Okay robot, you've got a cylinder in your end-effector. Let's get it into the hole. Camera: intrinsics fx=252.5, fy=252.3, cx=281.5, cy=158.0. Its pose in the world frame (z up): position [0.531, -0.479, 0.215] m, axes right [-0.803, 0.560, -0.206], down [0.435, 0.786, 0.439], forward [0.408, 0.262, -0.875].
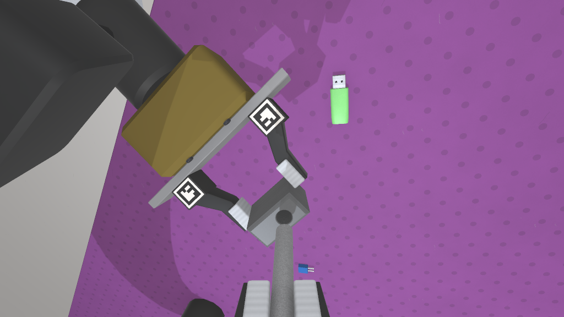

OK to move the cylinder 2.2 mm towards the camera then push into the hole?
No. Swing the cylinder's rear end 2° right and 6° towards the camera, pivoting on its tip. Then make that move, and push it straight in.

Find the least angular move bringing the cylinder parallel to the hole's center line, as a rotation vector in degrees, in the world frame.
[4, -5, 1]

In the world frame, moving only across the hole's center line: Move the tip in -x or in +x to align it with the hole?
-x

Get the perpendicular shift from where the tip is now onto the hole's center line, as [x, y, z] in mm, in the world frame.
[-1.2, -1.8, -0.3]
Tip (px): (284, 230)
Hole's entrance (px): (284, 217)
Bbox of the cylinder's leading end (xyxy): [276, 224, 292, 237]
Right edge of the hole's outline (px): (292, 217)
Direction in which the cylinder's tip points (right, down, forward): [0.03, -0.40, 0.92]
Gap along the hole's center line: 10.2 mm
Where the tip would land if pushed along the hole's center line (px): (284, 220)
